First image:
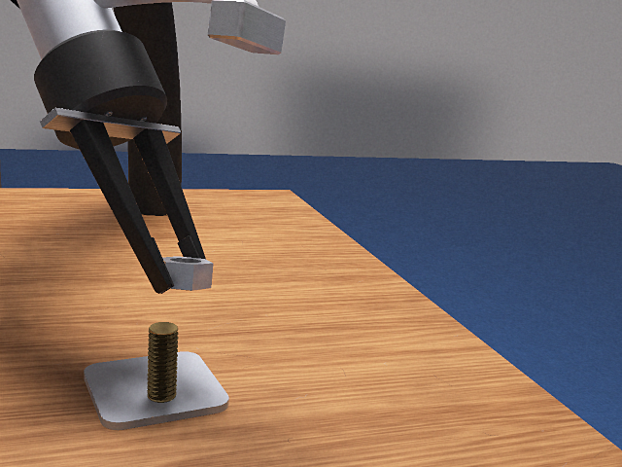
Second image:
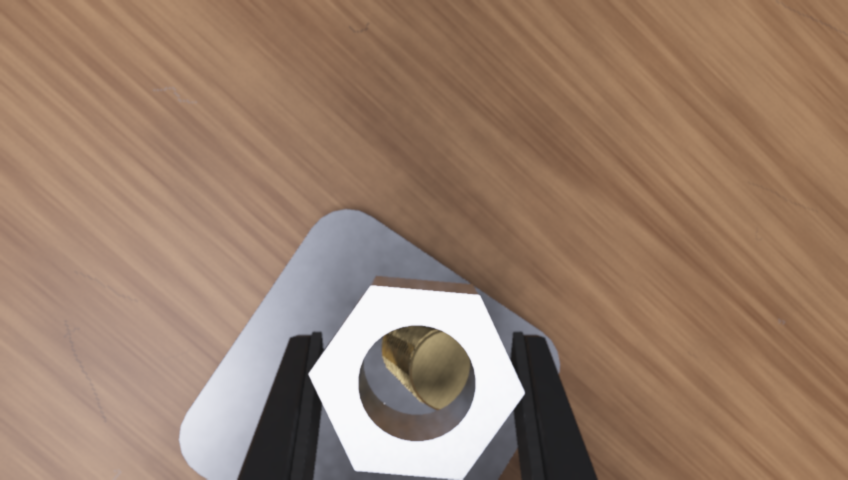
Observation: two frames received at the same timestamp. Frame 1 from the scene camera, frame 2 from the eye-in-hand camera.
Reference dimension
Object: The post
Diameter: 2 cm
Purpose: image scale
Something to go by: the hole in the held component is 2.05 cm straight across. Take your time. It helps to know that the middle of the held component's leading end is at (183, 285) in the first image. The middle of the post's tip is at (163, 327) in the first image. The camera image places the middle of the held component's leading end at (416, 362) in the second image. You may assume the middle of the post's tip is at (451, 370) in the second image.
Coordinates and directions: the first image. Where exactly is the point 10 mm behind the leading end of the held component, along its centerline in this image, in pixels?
(185, 270)
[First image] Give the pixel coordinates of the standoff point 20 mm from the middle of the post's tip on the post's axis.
(164, 299)
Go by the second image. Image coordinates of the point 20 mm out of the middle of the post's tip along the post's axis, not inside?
(471, 384)
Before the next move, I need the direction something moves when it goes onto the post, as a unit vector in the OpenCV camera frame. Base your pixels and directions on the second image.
[-0.17, 0.02, 0.98]
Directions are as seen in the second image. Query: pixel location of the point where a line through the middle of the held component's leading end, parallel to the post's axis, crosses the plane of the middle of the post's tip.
(396, 346)
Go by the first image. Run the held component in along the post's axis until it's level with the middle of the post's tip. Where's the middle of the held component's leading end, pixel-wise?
(182, 323)
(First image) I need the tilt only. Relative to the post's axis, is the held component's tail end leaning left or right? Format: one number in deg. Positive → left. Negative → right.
-2
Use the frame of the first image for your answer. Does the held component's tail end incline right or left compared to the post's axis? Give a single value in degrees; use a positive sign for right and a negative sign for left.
2
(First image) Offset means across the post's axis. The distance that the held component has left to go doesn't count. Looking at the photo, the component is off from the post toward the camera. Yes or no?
No
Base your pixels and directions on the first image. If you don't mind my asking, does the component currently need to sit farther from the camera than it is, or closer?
closer
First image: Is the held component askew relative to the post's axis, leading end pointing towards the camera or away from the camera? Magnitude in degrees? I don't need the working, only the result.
11 degrees towards
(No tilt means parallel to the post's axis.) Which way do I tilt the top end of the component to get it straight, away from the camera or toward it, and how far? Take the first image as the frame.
Toward the camera, 11 degrees
